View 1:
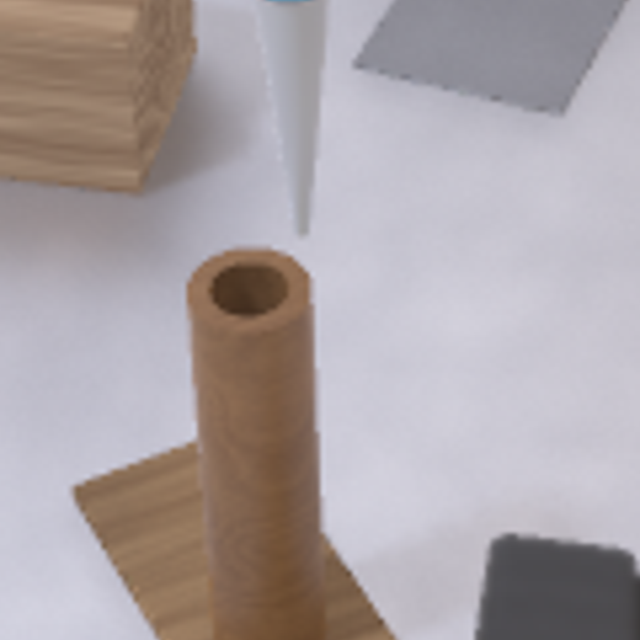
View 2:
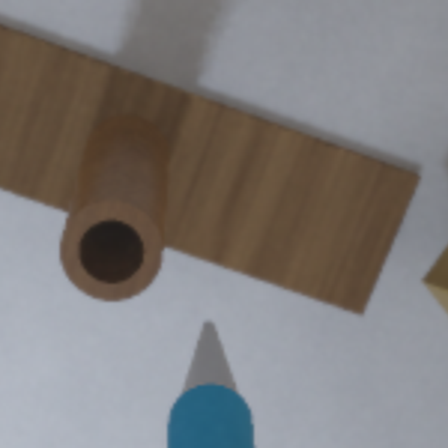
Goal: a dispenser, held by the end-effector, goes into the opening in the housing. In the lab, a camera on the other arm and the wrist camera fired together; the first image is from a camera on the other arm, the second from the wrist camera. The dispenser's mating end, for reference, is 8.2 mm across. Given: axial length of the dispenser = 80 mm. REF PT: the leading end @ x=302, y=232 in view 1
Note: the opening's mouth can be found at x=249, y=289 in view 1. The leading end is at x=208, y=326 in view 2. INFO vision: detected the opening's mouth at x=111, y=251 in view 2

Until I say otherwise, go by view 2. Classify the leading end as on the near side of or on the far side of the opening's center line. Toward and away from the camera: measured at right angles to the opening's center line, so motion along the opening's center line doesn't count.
Far side
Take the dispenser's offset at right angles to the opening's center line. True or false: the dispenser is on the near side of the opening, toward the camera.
False
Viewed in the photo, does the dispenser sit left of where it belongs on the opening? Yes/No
No
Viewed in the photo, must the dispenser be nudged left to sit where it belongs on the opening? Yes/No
Yes
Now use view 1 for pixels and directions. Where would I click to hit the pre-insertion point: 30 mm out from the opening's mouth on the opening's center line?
x=236, y=83
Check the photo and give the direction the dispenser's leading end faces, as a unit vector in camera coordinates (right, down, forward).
[0.05, 0.75, 0.66]
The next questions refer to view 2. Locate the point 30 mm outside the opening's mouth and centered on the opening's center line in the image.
x=100, y=319
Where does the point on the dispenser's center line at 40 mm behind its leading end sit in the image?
x=210, y=442
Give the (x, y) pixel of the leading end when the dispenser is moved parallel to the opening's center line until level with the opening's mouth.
x=208, y=282
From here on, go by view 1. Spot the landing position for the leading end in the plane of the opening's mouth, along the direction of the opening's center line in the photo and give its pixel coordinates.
x=307, y=364
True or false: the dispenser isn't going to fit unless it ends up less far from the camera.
False
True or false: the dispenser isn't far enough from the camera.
True
